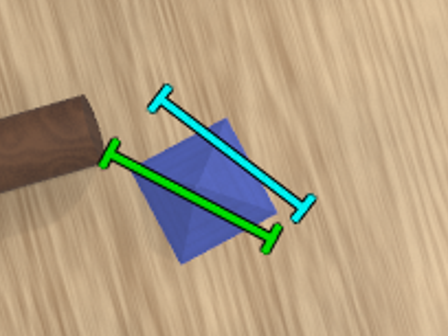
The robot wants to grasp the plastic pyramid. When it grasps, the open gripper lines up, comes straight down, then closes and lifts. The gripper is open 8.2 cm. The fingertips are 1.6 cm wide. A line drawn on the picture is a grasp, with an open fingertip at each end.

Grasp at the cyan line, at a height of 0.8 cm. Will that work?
No.
